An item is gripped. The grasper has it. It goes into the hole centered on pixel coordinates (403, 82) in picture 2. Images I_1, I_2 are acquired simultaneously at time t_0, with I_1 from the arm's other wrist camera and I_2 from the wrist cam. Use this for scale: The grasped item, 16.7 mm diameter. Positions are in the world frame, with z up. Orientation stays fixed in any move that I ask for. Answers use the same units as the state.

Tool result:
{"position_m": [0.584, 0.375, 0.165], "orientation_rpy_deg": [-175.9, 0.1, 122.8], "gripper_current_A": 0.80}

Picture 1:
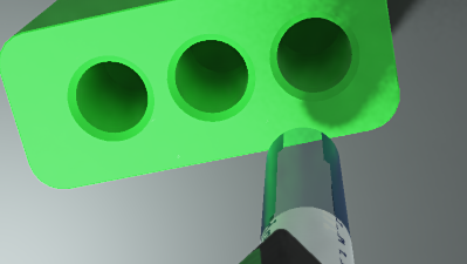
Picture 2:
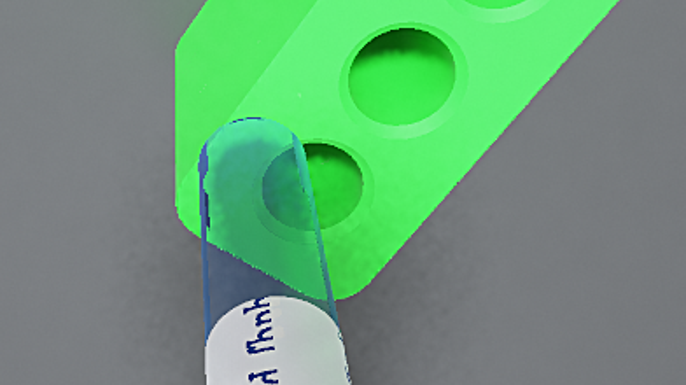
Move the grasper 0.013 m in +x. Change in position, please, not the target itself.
[0.013, 0.000, 0.000]
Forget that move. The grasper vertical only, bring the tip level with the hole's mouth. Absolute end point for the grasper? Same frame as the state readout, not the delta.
[0.584, 0.375, 0.147]
